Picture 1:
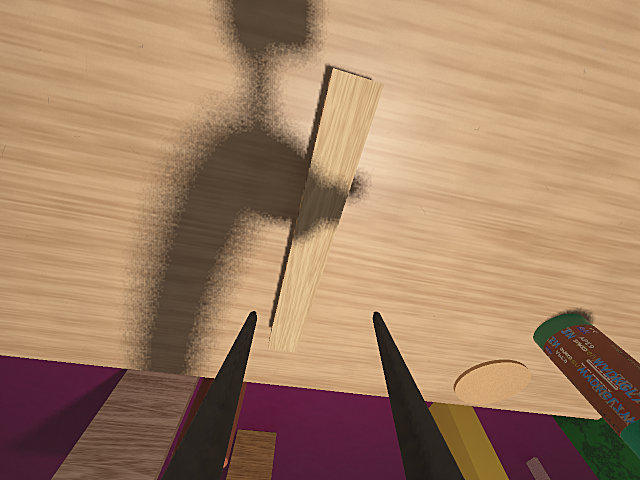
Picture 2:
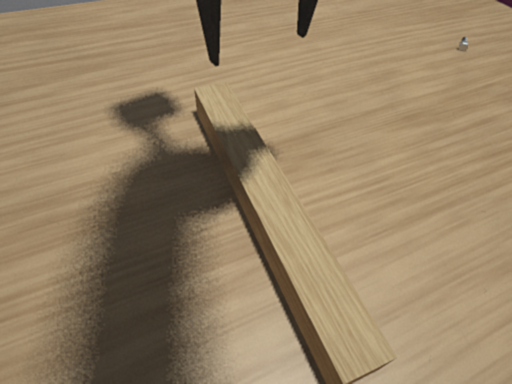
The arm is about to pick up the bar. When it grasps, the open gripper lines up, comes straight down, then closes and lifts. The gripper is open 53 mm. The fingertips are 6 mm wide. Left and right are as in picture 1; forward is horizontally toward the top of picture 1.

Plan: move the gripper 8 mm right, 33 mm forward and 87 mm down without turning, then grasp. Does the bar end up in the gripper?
Yes
